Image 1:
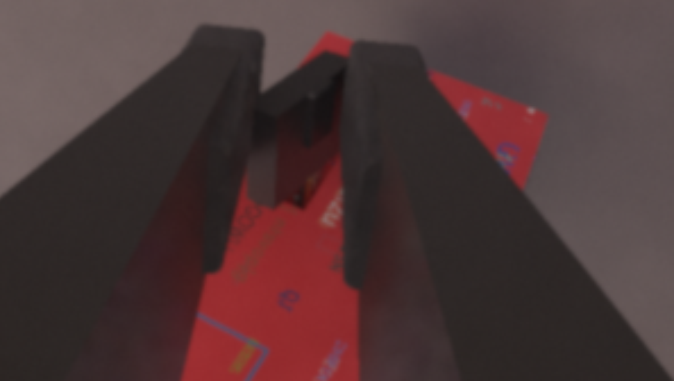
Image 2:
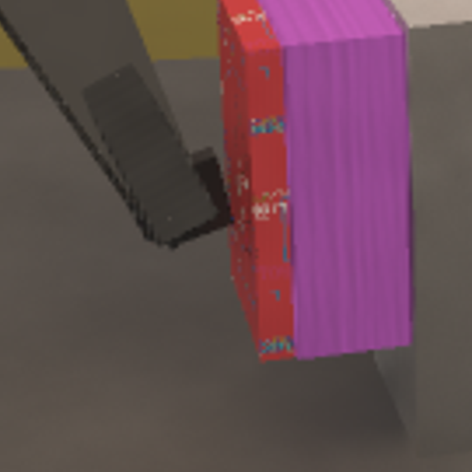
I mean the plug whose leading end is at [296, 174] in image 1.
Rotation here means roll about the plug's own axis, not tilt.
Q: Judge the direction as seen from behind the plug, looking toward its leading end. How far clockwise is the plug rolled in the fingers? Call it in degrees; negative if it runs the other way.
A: 29
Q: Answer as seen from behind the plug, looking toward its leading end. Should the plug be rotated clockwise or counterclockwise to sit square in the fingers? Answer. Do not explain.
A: Counterclockwise
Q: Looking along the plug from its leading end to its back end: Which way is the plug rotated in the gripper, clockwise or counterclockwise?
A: Counterclockwise
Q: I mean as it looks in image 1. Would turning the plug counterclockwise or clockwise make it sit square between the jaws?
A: Counterclockwise
